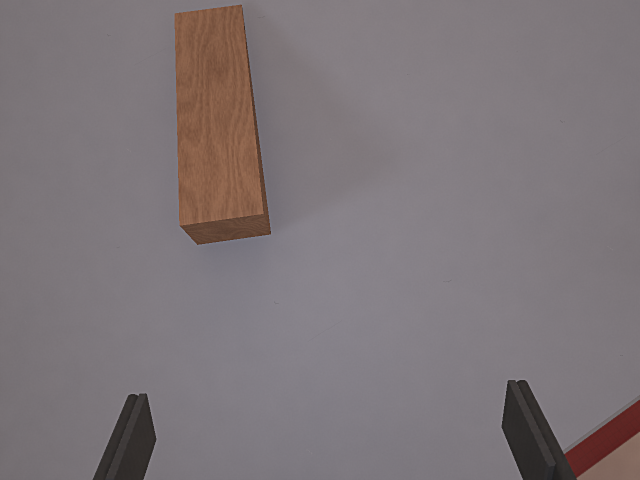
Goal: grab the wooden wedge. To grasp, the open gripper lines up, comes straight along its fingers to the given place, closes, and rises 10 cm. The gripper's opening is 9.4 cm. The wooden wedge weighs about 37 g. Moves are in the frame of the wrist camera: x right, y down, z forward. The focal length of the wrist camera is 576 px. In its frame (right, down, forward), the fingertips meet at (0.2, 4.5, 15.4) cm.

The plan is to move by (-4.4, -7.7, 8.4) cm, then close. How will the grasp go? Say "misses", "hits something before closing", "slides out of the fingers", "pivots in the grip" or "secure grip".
secure grip

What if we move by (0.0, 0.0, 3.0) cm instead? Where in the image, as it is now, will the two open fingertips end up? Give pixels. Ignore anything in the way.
(179, 387) and (473, 376)

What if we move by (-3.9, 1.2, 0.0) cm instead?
(4, 460) and (356, 448)

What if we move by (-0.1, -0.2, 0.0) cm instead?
(148, 409) and (500, 397)

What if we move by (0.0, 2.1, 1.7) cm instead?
(168, 469) and (486, 458)
